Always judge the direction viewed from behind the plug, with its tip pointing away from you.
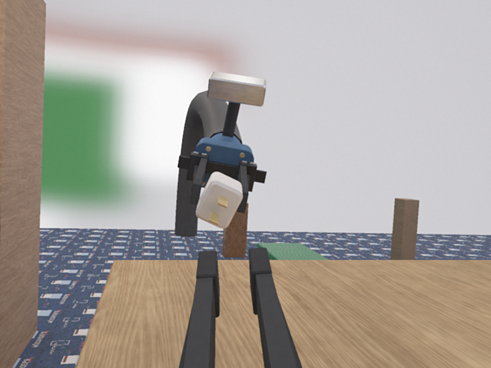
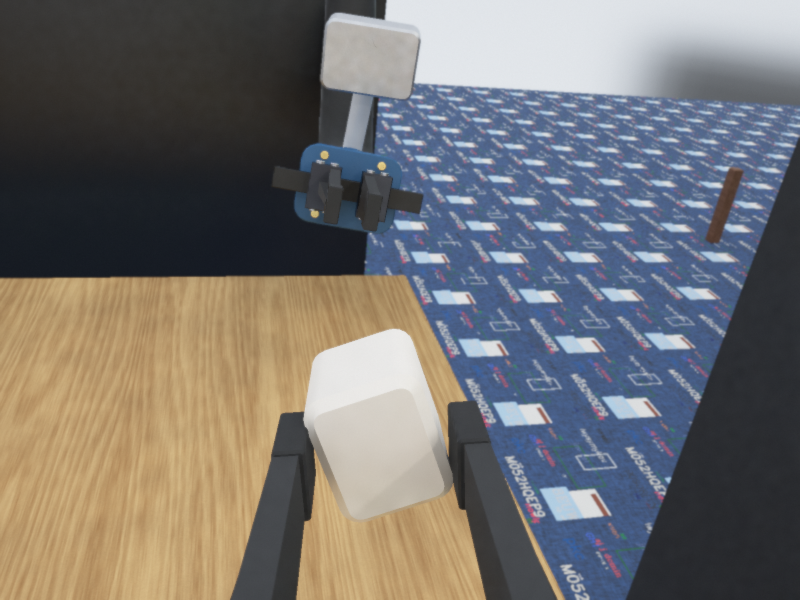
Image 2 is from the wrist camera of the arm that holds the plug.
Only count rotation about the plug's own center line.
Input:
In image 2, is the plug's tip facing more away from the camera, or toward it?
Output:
Away
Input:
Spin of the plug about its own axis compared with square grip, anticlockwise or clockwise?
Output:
Anticlockwise
